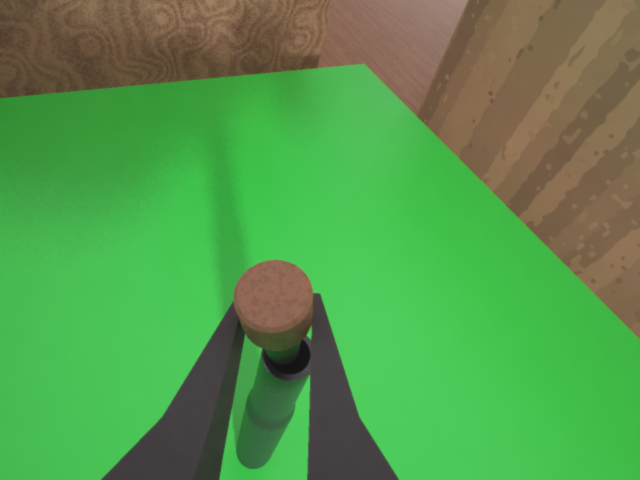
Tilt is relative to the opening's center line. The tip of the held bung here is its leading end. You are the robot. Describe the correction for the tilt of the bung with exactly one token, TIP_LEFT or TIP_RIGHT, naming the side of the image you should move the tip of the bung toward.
TIP_LEFT

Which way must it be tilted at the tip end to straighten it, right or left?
left

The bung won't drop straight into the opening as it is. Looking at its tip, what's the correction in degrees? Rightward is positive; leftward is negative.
-8°

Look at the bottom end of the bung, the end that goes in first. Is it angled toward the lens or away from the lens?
away

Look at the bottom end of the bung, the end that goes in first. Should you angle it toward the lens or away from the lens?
toward

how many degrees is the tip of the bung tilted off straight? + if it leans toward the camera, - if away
-10°

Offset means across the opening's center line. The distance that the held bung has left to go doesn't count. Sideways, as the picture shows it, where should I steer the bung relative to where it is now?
Further right

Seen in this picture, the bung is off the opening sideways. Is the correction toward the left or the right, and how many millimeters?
Toward the right, 2.6 mm
